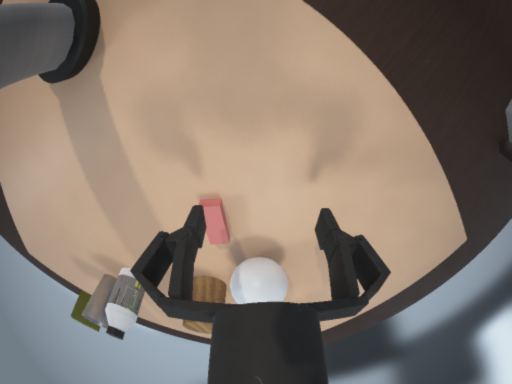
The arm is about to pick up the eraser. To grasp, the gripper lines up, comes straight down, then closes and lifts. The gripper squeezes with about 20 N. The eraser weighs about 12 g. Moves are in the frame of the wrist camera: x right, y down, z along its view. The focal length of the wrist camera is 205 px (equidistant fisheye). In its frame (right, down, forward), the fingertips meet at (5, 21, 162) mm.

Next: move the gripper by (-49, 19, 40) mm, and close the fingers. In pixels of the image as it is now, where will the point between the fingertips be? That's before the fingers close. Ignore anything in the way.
(212, 231)

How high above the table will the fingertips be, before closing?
20 mm

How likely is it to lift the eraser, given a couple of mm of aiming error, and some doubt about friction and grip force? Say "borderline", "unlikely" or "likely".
unlikely

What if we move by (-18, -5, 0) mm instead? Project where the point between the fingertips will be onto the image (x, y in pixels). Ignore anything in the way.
(239, 213)

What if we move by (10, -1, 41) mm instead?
(271, 212)
